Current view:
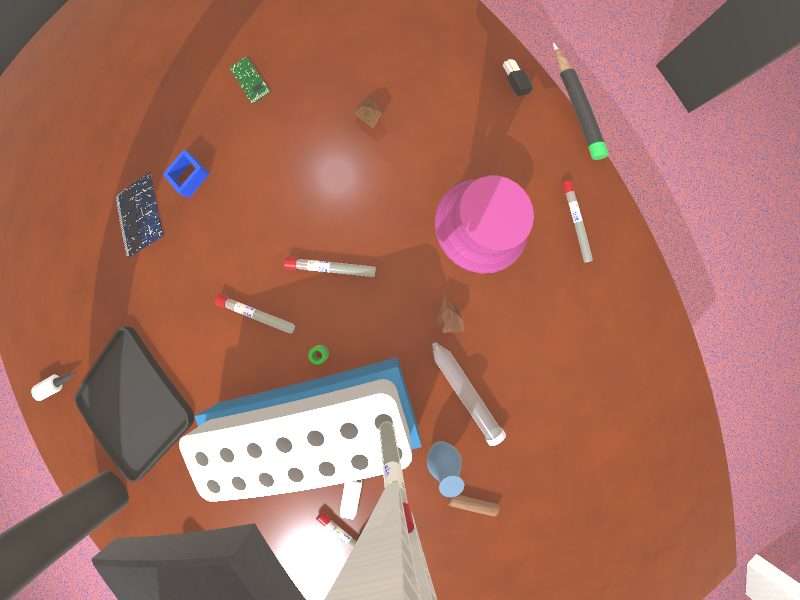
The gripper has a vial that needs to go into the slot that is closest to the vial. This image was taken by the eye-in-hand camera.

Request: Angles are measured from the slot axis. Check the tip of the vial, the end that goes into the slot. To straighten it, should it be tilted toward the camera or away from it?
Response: Away from it
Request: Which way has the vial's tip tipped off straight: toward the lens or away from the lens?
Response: Toward the lens, by 12°.
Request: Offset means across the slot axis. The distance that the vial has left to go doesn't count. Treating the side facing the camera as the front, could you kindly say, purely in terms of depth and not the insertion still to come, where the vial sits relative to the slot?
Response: In front of it
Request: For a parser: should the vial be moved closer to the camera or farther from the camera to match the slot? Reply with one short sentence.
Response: It should be moved farther from the camera.
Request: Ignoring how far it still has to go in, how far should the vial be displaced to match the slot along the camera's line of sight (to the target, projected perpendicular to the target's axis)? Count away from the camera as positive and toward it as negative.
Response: +4.3 mm
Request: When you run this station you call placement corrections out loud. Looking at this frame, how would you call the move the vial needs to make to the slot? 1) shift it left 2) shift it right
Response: 1
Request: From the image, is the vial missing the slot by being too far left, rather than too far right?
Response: No
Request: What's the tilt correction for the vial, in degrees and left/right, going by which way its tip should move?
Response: 6° right
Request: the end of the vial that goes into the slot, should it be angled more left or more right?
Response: right
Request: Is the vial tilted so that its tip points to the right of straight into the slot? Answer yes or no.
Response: no
